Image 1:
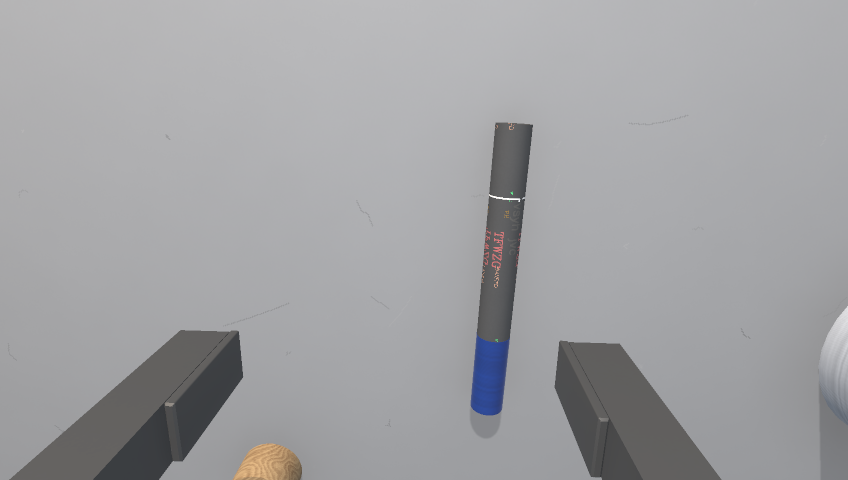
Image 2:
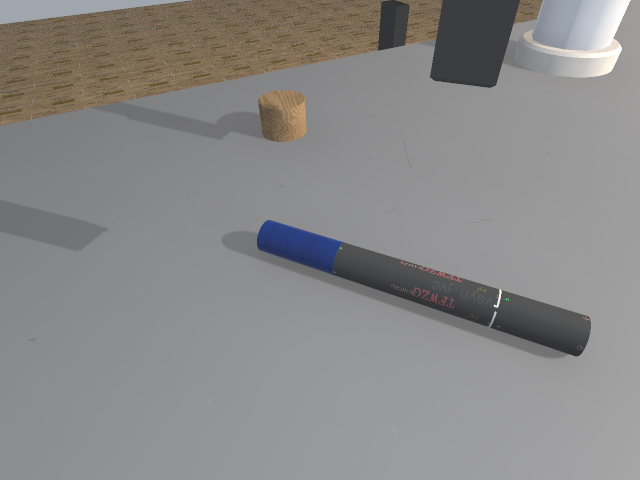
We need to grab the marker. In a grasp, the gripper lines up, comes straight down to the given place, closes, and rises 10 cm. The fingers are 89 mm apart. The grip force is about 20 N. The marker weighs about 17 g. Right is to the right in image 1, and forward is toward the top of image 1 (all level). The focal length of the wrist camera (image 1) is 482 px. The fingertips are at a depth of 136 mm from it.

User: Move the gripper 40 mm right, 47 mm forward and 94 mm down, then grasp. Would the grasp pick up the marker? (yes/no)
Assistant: yes

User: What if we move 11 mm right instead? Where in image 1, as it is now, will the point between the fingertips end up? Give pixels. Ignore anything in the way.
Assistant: (436, 359)
